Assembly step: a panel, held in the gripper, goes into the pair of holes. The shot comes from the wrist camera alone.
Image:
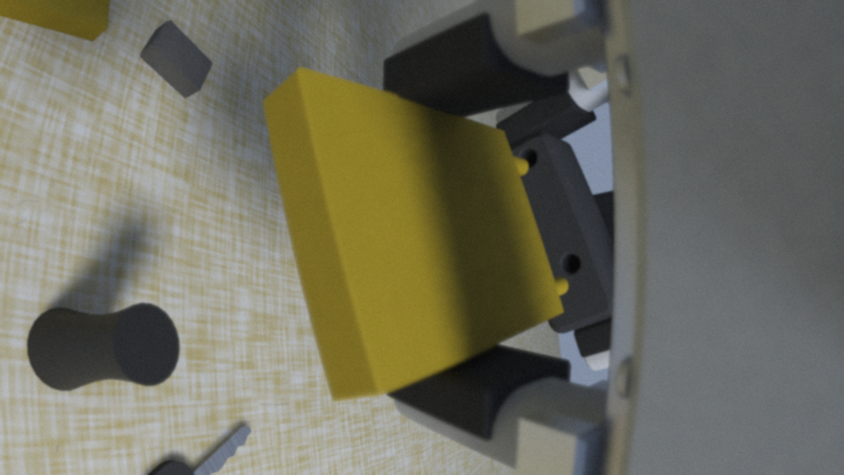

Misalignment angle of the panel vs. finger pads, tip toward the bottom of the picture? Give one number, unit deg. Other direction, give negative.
0
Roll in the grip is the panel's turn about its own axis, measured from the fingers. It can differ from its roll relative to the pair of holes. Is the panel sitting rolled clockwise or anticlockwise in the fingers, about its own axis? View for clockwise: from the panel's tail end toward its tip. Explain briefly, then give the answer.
Across its tip, its midline runs from (518,159) to (563,293)
Square in the fingers, that would run from (539,153) to (540,296)
So it's rolled about 19° anticlockwise
So: anticlockwise
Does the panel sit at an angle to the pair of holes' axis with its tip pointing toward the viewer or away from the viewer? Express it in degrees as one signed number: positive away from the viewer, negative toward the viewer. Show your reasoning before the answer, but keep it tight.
Tip at (541,225)
50 mm back along its center line: (438,226)
If it were straight, that would be at (439,224)
The difference has a component of 1.7 px away from the viewer
At about 4.46 px/mm, that's 1.7 / 4.46 = 0.4 mm
Its tail end leans asin(0.4 / 50) = 0° that way
So: 0
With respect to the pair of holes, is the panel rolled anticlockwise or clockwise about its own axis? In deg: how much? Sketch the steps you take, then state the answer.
Across its tip, its midline runs from (518,159) to (563,293)
Matched to the pair of holes, that would run from (515,161) to (566,292)
So it's rolled about 3° clockwise
So: clockwise, 3°
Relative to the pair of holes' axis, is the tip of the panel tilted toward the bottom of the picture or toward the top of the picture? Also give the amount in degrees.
0°
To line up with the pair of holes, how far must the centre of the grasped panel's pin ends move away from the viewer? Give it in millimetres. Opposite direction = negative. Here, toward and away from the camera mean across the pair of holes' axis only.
2.2
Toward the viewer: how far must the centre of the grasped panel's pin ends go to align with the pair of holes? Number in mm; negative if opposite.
-2.2
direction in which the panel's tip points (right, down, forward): [0.60, -0.03, 0.80]
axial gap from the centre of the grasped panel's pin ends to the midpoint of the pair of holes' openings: 11.5 mm
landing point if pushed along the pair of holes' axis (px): (555,225)
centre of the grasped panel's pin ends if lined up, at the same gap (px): (534,208)
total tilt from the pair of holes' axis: 1°
